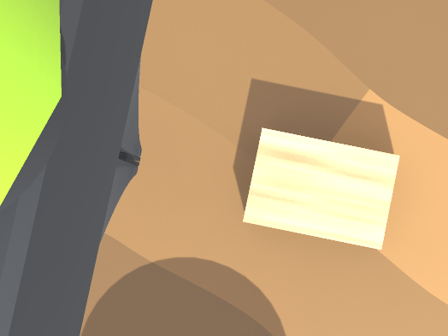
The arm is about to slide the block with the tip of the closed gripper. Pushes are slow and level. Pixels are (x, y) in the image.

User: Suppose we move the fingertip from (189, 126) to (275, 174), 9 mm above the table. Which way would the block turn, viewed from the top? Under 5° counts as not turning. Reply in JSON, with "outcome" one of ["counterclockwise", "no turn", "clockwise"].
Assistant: {"outcome": "no turn"}
